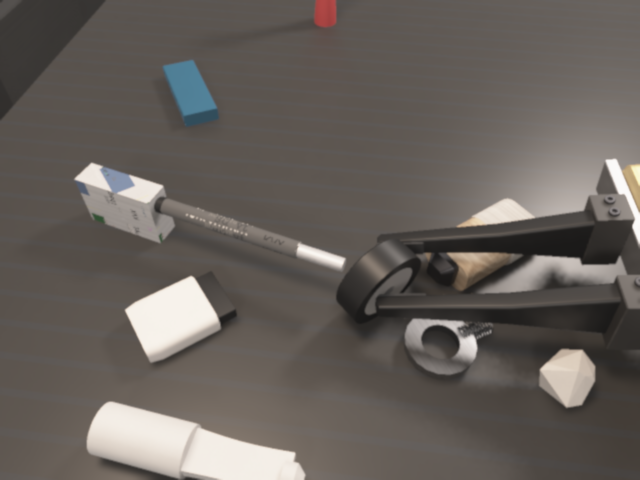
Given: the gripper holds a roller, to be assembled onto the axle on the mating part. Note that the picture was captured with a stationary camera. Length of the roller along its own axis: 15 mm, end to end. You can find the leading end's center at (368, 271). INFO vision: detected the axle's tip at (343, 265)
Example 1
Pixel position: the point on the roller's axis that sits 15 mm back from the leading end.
(388, 291)
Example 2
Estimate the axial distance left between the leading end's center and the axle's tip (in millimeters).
12.7 mm
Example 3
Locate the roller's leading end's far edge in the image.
(379, 279)
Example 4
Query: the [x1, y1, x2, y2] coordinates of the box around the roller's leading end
[334, 237, 400, 303]
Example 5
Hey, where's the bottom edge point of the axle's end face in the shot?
(341, 272)
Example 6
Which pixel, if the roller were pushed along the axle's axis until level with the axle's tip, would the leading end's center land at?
(345, 263)
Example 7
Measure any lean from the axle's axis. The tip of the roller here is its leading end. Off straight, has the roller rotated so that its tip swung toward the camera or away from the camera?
Away from the camera
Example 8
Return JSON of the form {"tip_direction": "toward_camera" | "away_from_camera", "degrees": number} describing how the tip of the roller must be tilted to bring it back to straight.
{"tip_direction": "toward_camera", "degrees": 14}
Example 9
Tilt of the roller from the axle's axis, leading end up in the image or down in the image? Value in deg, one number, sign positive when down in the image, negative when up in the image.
-25
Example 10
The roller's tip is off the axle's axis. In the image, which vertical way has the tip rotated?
Up
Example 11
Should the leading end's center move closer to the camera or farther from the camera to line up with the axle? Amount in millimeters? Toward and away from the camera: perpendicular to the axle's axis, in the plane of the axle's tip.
Unclear from this view: somewhere between 8.0 mm closer and 4.0 mm farther. I'd look again from closer, or from another side.
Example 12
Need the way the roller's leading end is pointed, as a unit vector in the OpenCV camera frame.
[-0.63, -0.64, 0.45]
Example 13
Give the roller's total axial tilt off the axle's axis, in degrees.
29 degrees
